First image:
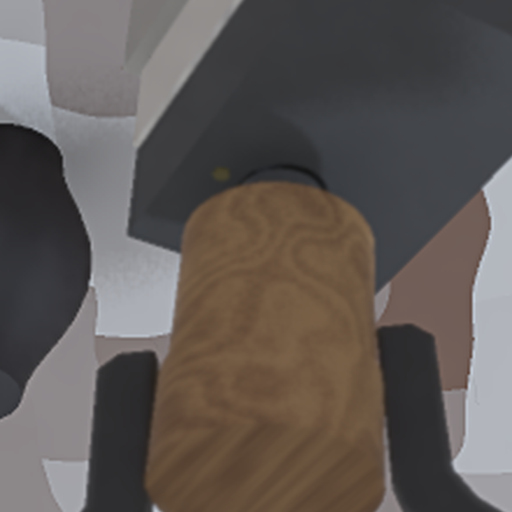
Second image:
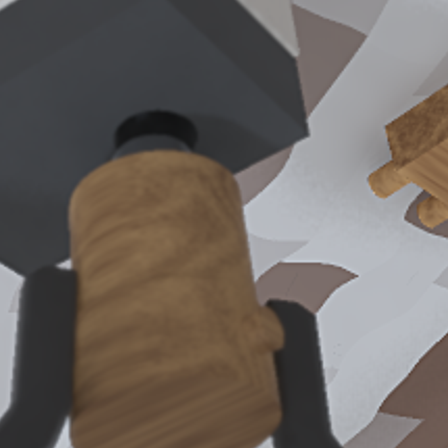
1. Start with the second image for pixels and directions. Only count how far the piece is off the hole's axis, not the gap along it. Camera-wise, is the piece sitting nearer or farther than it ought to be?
farther
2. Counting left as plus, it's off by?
1 mm
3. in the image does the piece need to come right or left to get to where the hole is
right
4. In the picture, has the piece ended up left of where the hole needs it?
Yes
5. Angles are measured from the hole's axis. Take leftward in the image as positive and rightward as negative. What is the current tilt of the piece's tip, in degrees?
2°
